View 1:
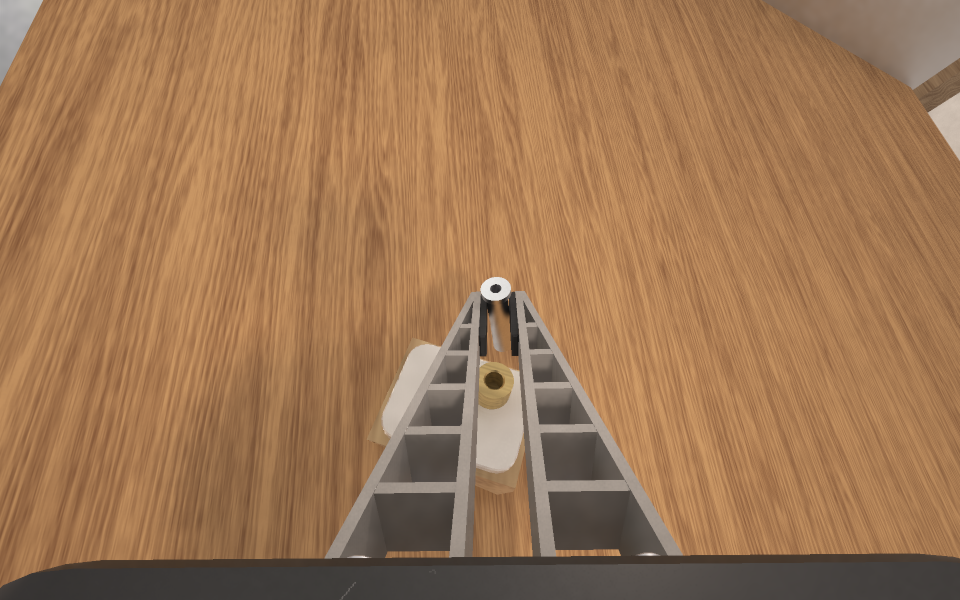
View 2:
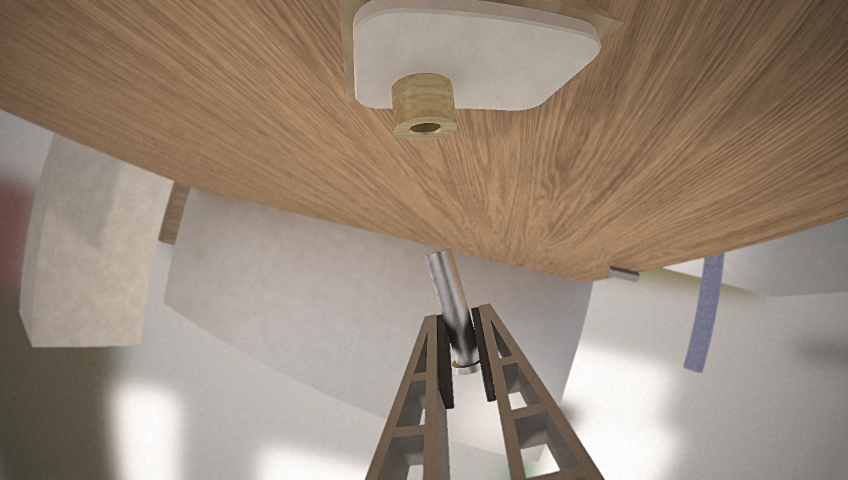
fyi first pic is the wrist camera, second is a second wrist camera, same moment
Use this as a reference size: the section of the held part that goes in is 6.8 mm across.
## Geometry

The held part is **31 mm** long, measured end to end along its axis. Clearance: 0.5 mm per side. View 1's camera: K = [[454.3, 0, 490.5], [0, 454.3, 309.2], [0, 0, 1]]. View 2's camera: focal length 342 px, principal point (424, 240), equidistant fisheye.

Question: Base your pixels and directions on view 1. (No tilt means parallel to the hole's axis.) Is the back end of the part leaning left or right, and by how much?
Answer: Left, 12°
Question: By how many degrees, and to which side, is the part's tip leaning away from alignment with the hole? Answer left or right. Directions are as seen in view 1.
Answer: 12 degrees, right
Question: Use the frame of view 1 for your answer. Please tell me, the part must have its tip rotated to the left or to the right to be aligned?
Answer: To the left.
